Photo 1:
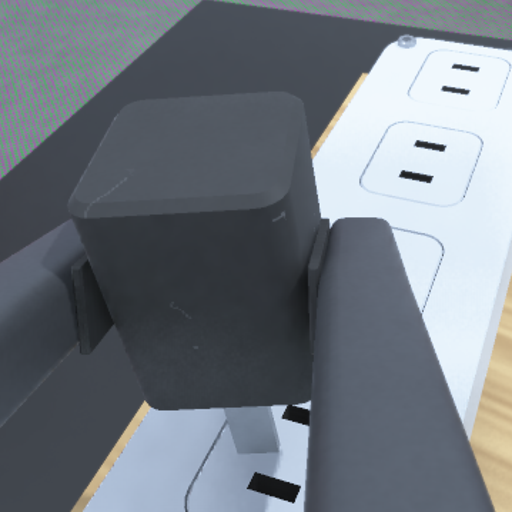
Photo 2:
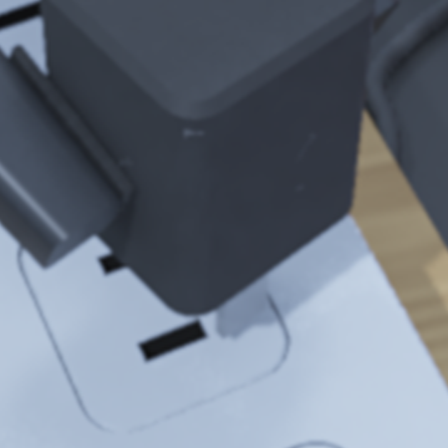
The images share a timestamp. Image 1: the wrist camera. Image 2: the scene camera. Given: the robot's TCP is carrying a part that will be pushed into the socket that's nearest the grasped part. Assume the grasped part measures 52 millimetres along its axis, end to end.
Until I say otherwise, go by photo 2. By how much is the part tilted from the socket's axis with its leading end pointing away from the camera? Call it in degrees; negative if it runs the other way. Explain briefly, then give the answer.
If it were straight, the part would be seen about 32° from end-on
It's seen about 33° from end-on
Its tail end leans 33 - 32 = 1° away from the camera, so its leading end points towards the camera
=> -1
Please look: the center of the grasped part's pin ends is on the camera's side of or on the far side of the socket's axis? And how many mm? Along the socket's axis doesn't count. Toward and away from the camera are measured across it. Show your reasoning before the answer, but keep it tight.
Photo 2: leading end at [204, 285], socket at [151, 297]
Photo 1: leading end at [264, 414], socket at [290, 450]
Let g be the gap along the axis, d the offset away from photo 2's camera, and s the offset to the right in photo 2
s ≈ 6.0 mm
In photo 2 it looks 0.2 mm out along the axis: 0.53 g + 0.85 d - 0.02 s = 0.2
In photo 1 it looks 6.0 mm out along the axis: 0.54 g - 0.6 d + 0.59 s = 6.0
Solving: g = 2.9 mm, d = -1.5 mm
=> 1.5 mm to the camera's side
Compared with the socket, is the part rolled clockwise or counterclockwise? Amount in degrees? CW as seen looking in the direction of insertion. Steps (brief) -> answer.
Across its leading end, its midline runs from [182, 300] to [225, 270]
Matched to the socket, that would run from [178, 294] to [230, 276]
So it's rolled about 17° counterclockwise
=> 17° counterclockwise
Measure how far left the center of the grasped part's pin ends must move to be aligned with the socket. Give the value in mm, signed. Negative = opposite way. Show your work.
Leading end at [204, 285], socket at [151, 297]
Gap along the axis ≈ 3.0 mm
Pushed straight in, it lands at [206, 299]
Its miss has a component of 53.3 px right
Scale that way ≈ 8.83 px/mm
Offset = 53.3 / 8.83 = 6.0 mm
=> +6.0
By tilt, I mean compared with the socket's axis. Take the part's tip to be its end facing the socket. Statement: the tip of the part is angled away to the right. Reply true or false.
false
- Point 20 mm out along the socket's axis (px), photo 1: [280, 369]
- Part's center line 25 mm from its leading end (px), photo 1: [235, 303]
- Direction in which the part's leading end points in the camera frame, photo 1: [0.07, 0.81, 0.58]
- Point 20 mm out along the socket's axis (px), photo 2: [134, 198]
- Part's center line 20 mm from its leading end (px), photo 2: [205, 181]
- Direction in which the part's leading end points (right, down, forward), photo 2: [-0.11, 0.61, 0.78]
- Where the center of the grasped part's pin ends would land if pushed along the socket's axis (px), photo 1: [266, 425]
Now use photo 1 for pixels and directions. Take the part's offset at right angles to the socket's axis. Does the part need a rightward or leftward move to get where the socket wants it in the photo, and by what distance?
Rightward, 3.2 mm
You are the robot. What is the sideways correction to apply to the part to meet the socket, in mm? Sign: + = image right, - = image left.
+3.2 mm
